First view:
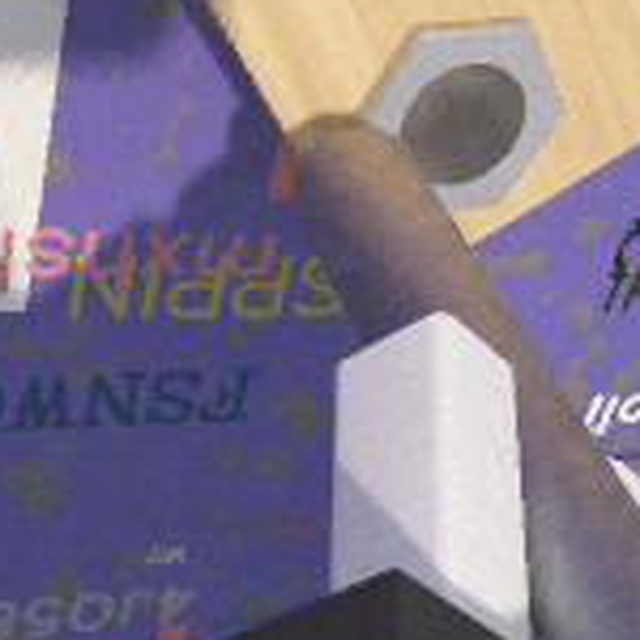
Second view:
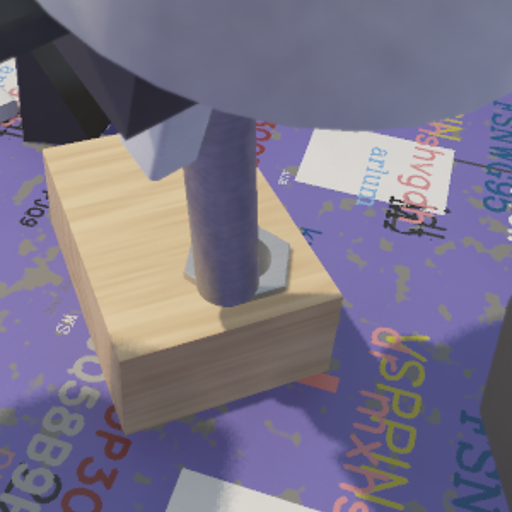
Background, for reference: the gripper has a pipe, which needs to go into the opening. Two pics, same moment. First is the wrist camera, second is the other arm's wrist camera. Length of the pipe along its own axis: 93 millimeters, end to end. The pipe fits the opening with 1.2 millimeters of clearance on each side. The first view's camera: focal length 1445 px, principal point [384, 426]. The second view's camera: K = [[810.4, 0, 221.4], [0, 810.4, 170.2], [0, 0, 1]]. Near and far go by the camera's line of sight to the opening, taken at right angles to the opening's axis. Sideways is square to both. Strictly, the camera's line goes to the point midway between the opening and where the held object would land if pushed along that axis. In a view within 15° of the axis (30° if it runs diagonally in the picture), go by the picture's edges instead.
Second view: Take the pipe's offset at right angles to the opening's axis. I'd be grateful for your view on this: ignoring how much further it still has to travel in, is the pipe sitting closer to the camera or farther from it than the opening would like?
closer

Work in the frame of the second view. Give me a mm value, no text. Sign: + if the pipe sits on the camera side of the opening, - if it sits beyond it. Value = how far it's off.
18.4

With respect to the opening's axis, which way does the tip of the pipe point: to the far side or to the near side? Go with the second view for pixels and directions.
Far side

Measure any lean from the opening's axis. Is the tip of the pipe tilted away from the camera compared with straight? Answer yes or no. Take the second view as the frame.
yes

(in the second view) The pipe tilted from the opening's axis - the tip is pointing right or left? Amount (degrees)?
Right, 5 deg

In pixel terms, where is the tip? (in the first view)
[354, 185]

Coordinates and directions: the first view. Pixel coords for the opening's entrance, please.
[463, 126]

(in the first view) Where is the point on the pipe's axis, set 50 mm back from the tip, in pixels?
[507, 455]

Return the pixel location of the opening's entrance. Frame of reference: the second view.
[238, 256]

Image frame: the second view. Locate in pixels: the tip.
[227, 280]

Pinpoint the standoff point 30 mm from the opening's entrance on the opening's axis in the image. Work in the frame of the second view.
[245, 166]

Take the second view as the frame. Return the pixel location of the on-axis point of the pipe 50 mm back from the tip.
[216, 114]

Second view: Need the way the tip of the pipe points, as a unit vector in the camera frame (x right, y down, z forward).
[0.05, 0.71, 0.70]

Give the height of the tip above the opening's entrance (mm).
10.8 mm

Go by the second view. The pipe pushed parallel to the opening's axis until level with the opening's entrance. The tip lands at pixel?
[225, 311]

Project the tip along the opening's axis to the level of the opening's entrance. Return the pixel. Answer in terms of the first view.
[322, 136]

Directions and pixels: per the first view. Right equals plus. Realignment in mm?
14.4 mm

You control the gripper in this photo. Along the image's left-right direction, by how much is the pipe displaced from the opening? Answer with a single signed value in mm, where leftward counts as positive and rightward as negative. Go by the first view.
+14.4 mm

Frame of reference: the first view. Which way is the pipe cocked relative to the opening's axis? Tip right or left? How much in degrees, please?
Right, 2 deg

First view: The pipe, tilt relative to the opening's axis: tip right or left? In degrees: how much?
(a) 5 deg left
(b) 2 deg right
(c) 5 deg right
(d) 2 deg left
b
